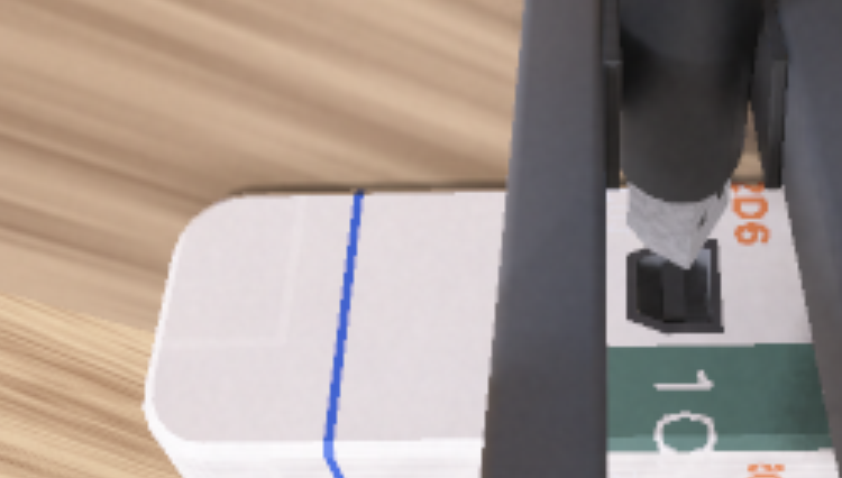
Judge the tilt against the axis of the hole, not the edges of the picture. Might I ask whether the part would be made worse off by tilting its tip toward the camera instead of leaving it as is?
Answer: Yes

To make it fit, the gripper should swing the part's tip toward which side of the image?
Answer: Right

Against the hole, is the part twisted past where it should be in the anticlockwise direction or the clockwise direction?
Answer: clockwise

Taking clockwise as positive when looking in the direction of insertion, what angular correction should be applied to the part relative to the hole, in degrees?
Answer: -31°
